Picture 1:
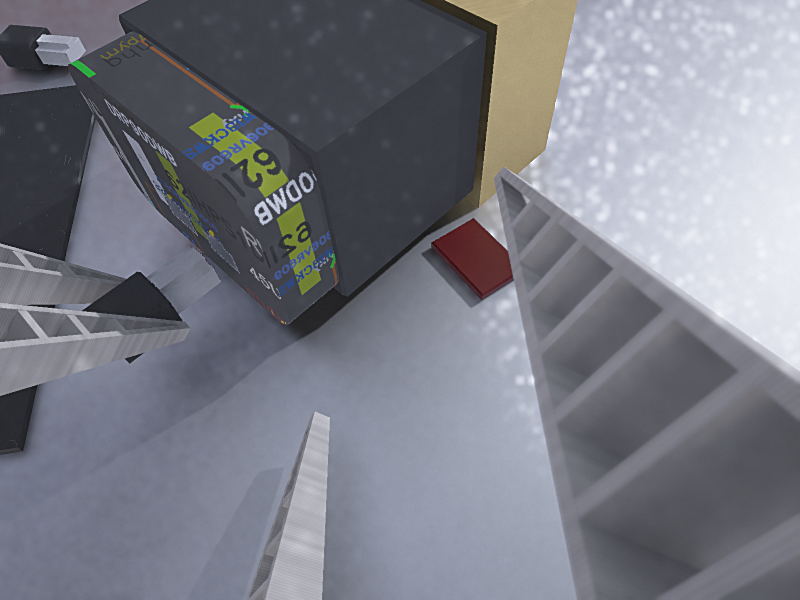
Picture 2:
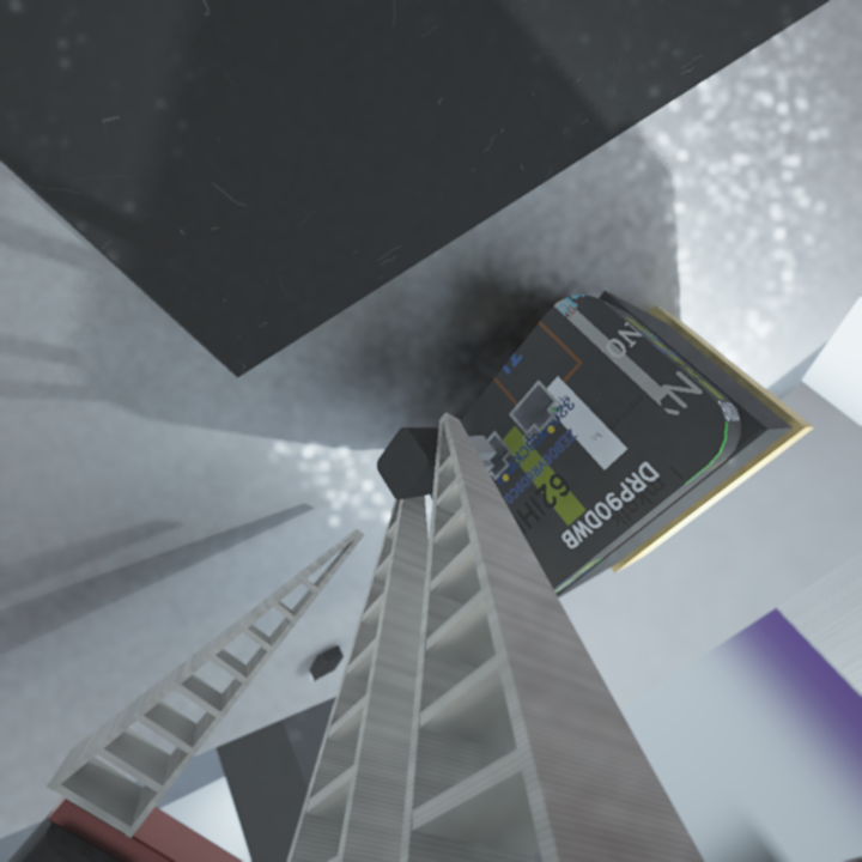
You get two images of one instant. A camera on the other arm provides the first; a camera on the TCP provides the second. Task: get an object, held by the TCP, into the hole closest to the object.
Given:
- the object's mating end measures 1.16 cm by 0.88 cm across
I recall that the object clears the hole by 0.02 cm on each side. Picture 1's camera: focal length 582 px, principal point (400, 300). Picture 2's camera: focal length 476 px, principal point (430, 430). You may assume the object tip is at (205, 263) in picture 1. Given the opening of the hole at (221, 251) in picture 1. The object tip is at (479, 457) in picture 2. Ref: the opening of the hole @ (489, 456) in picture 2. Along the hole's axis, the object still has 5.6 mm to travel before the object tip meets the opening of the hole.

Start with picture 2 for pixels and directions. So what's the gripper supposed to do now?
It's lined up and straight, so push it straight in.
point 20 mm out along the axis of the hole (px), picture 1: (163, 294)
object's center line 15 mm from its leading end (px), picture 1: (161, 296)
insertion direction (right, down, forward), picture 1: [0.69, -0.62, 0.37]
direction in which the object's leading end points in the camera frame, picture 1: [0.69, -0.62, 0.37]
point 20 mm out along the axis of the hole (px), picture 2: (448, 460)
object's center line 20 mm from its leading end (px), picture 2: (434, 460)
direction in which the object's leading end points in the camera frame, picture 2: [0.67, -0.01, 0.74]
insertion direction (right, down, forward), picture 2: [0.67, -0.01, 0.75]
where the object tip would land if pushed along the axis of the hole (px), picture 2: (489, 456)
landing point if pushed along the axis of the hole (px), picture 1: (221, 252)
